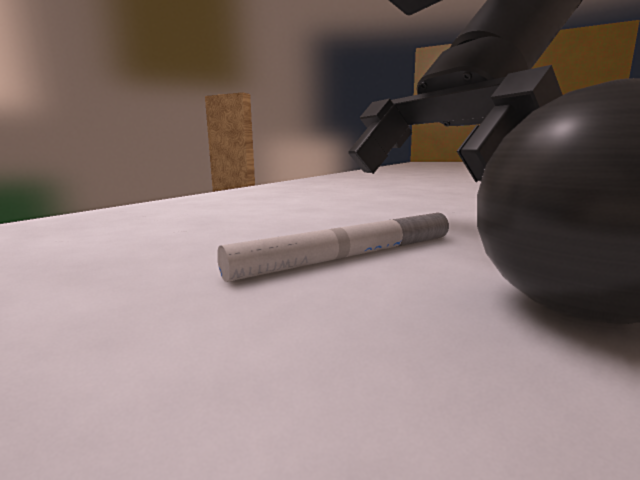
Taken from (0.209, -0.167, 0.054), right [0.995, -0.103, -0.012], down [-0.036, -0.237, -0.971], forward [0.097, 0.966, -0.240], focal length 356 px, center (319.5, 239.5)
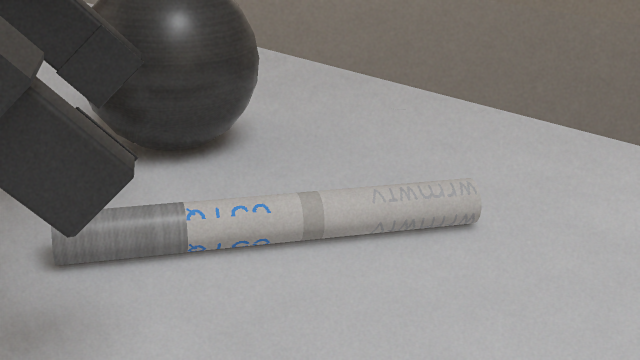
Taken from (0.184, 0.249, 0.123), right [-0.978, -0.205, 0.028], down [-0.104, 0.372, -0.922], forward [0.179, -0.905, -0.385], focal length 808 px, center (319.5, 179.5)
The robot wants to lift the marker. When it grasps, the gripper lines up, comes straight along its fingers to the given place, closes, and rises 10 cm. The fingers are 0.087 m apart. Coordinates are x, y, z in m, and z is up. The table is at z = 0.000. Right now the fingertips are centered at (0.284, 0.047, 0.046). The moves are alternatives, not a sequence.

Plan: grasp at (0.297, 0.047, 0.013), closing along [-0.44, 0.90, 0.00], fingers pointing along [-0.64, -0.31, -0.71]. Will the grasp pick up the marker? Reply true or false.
true

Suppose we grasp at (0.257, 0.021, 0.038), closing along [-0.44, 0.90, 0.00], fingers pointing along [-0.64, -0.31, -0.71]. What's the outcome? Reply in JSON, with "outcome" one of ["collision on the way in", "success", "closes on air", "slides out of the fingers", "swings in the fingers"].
{"outcome": "closes on air"}

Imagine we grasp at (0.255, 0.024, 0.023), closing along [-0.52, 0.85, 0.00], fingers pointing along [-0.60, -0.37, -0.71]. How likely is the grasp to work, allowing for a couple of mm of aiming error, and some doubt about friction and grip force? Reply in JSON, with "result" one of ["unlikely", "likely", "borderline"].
{"result": "unlikely"}

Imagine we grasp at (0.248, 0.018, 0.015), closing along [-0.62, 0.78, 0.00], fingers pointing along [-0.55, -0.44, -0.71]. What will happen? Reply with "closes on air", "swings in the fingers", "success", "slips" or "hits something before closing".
success

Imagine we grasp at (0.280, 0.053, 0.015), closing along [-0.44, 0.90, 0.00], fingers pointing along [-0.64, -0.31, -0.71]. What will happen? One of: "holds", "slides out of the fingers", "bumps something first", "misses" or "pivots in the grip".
holds
